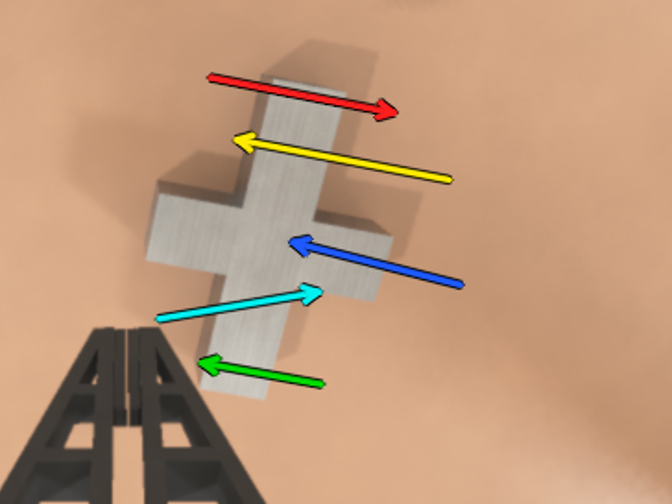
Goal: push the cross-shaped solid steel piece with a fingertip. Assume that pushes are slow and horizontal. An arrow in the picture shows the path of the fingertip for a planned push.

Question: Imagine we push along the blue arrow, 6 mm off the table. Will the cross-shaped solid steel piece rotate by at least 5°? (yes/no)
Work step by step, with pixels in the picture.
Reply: The push goes from [460, 284] to [293, 242].
In the picture, it goes mostly left.
The center of mass is at [263, 239]. Projected to the push's height, it's at [260, 235].
The push's line passes through the center of mass.
Pushing left, through the center of mass, slides it with almost no turn.
Answer: no
